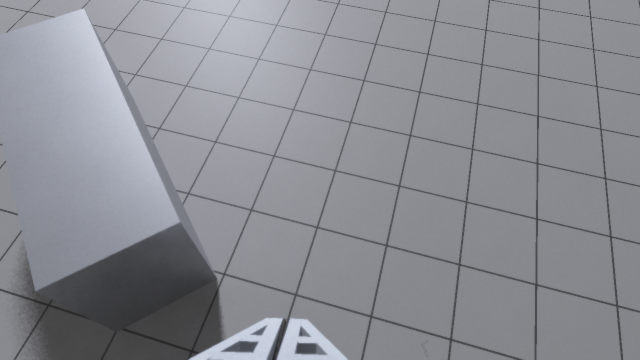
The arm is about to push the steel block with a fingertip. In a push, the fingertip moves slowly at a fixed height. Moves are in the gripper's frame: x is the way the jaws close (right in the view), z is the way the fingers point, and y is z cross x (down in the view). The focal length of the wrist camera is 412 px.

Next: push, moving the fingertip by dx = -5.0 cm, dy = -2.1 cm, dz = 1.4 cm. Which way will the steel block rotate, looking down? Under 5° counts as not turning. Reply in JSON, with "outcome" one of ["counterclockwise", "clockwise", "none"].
{"outcome": "clockwise"}

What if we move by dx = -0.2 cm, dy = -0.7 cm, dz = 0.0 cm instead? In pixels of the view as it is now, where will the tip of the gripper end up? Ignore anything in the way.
[278, 314]

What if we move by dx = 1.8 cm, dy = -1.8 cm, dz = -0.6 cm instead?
[354, 284]

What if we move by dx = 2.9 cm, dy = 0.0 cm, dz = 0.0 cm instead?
[389, 341]

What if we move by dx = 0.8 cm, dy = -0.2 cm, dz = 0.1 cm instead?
[315, 331]
